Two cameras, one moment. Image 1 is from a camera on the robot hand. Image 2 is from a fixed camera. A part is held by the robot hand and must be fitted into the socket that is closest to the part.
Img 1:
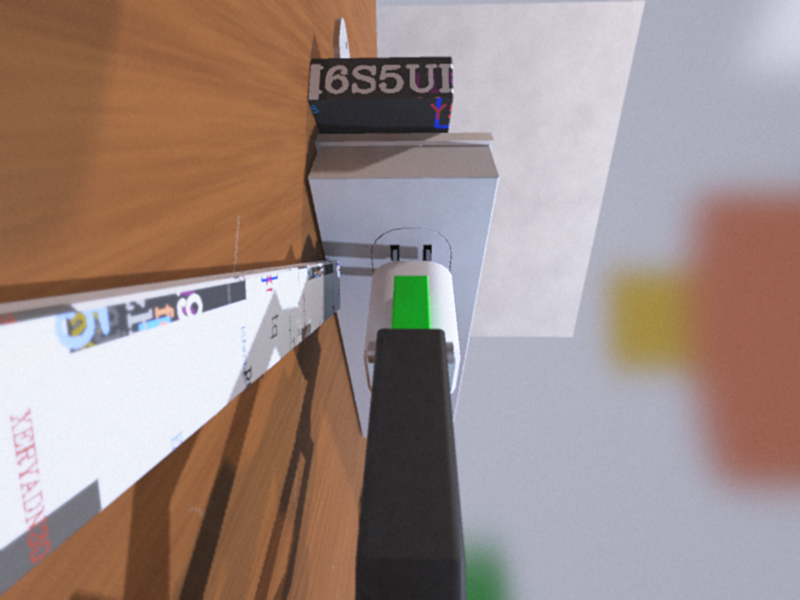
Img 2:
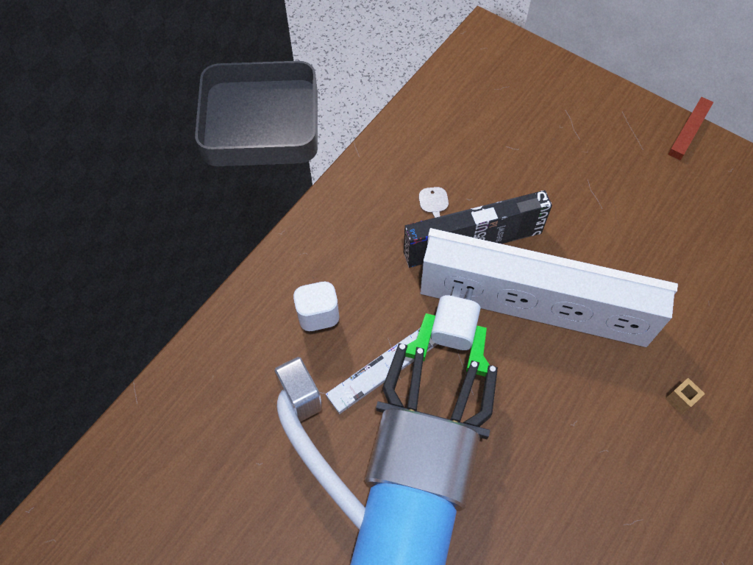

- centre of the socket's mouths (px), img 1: [411, 262]
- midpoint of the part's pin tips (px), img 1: [411, 265]
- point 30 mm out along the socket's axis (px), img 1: [410, 319]
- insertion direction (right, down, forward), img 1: [0.02, -0.72, 0.69]
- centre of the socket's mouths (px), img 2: [463, 286]
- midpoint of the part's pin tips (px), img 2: [463, 287]
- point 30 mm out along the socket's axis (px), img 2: [456, 317]
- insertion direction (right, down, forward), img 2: [0.26, -0.86, 0.44]
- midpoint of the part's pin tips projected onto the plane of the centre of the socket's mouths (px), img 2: [464, 286]
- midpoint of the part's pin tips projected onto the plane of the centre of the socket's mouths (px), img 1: [411, 263]
